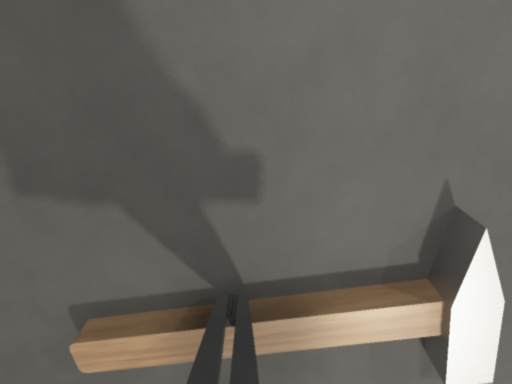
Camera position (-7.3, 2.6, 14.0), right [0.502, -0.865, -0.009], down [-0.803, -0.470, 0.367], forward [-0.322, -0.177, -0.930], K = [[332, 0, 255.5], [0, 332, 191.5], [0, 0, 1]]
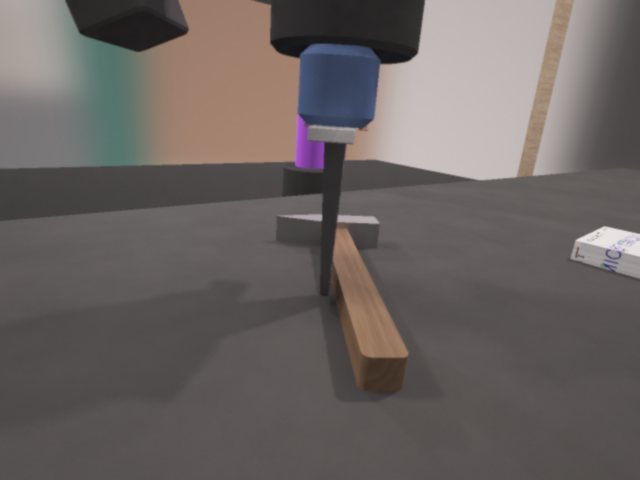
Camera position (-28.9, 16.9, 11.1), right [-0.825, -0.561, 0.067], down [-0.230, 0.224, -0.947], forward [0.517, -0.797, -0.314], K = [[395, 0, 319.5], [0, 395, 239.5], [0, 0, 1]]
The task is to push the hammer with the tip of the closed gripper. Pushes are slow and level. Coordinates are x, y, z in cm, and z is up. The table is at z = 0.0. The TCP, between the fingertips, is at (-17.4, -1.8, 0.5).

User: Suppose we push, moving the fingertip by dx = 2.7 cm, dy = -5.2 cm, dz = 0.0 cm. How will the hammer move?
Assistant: It slides, and turns counterclockwise by about 10° (seen from above).

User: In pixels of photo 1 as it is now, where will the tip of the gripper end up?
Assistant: (350, 303)

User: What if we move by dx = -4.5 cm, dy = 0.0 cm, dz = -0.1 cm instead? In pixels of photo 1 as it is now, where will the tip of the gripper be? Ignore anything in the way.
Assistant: (194, 353)
